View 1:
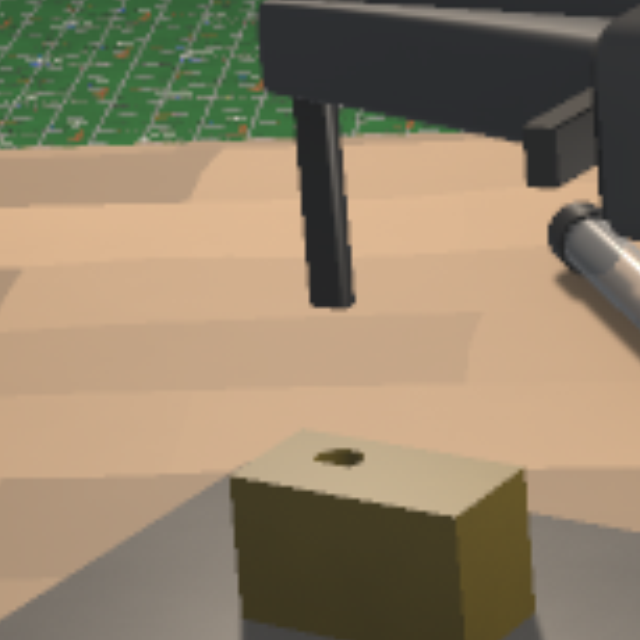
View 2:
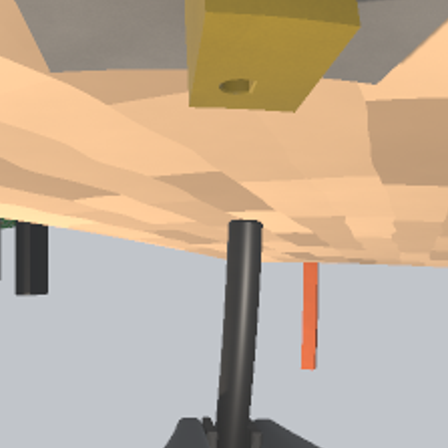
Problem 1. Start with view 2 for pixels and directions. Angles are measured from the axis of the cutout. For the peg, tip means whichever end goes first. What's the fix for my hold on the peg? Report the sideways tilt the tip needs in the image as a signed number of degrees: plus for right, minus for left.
-3°
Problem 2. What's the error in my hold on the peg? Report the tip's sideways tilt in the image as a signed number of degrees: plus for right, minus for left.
3°
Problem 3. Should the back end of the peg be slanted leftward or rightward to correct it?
It should be slanted rightward.
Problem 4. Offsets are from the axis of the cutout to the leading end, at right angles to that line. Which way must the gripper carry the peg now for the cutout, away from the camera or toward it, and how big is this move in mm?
Away from the camera, 1.5 mm.
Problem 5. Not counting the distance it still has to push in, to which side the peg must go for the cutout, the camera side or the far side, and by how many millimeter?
To the far side, 1.5 mm.
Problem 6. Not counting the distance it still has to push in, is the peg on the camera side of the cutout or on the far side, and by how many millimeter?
On the camera side, 1.5 mm.
